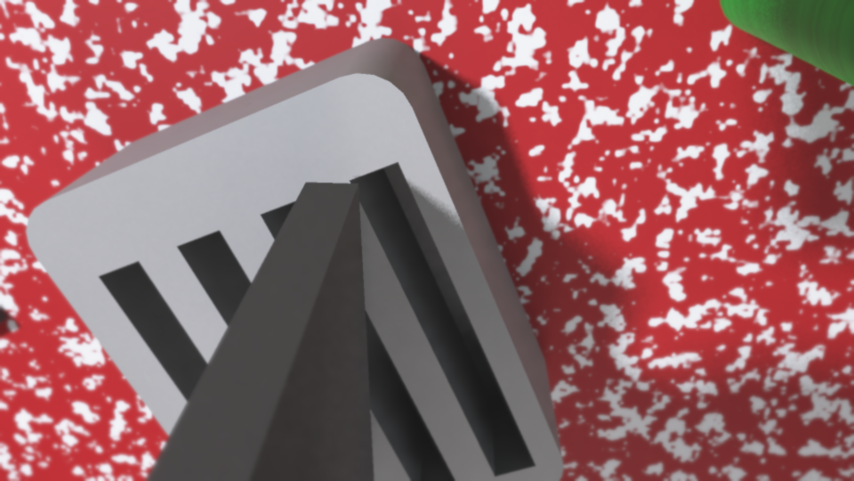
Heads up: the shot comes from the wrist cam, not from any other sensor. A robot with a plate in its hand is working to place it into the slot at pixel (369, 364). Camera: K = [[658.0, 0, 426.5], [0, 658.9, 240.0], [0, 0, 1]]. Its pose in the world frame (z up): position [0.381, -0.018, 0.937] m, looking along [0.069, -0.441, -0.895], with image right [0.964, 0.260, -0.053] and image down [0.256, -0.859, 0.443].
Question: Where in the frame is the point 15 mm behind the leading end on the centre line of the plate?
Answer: [327, 438]

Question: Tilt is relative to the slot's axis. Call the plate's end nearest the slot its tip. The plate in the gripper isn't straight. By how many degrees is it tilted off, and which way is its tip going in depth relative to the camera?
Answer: 3°, tip toward the camera

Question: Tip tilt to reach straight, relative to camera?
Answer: 3° away from the camera.

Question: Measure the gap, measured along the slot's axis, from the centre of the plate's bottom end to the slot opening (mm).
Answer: 8.4

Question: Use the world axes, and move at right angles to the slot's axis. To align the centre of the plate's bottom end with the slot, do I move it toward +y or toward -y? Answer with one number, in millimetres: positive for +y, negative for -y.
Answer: -5.2

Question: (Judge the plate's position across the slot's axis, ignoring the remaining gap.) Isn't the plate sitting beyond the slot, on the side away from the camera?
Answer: No

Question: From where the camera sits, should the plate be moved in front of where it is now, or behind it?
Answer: behind

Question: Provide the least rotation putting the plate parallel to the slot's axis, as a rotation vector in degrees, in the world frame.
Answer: [-3, 0, 0]

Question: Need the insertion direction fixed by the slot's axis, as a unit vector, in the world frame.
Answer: [0.00, 0.00, -1.00]

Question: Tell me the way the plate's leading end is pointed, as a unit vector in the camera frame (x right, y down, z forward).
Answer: [0.06, -0.49, 0.87]

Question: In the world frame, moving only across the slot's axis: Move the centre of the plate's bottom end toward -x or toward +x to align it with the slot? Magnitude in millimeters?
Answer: 3.8 mm +x

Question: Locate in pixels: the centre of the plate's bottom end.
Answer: [345, 365]

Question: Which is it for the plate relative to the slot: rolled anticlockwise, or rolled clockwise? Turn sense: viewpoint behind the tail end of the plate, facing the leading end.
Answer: clockwise

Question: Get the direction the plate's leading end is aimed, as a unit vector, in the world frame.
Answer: [-0.01, 0.05, -1.00]

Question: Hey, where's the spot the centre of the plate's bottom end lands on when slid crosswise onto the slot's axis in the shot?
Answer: [362, 396]

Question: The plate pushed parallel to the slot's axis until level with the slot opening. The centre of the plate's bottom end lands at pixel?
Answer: [354, 334]

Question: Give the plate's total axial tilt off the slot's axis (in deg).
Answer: 3
